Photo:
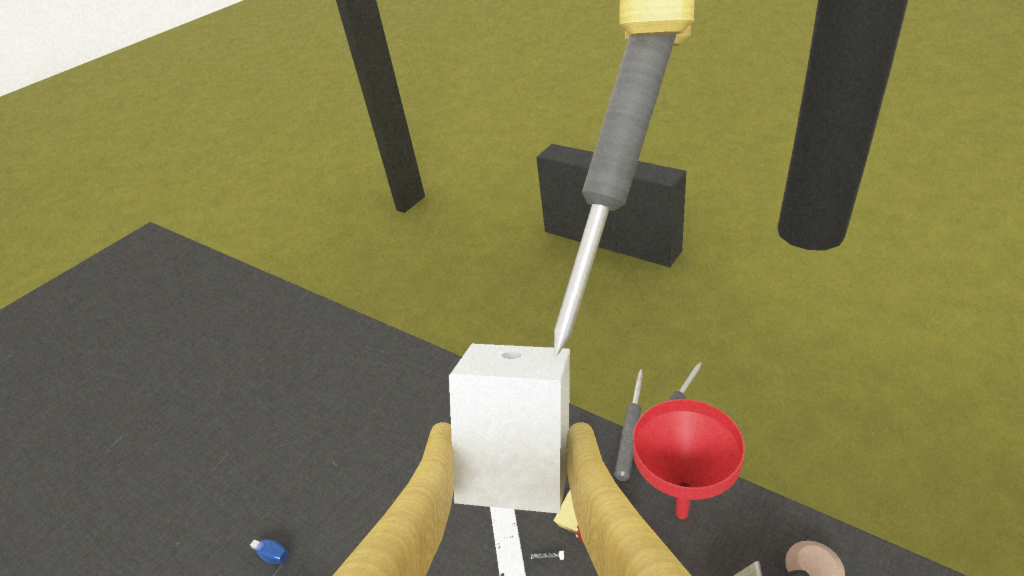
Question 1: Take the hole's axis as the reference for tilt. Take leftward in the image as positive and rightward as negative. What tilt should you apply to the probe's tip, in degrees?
-17°
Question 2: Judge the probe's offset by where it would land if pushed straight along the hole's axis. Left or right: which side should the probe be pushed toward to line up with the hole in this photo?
left
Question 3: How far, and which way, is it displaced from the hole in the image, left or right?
10 mm right
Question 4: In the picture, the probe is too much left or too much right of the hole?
Too much right
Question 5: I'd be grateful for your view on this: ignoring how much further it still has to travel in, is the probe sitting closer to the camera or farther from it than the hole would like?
closer
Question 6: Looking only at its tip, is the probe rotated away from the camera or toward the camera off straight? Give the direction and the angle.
Toward the camera, 15°
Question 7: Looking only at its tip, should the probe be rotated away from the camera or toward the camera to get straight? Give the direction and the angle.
Away from the camera, 15°
